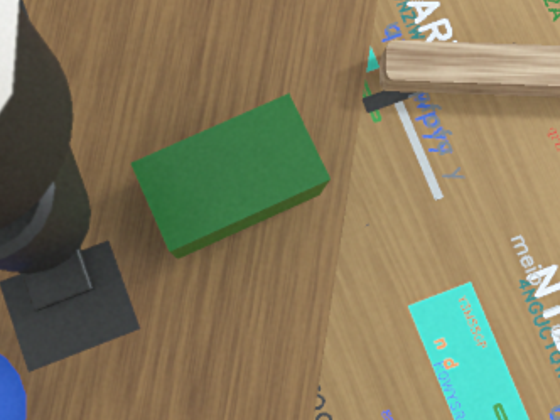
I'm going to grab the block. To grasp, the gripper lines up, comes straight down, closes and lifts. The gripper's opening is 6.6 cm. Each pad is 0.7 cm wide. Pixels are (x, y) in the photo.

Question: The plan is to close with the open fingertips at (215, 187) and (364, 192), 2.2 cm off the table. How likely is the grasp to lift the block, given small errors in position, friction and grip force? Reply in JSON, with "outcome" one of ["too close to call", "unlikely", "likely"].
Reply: {"outcome": "unlikely"}
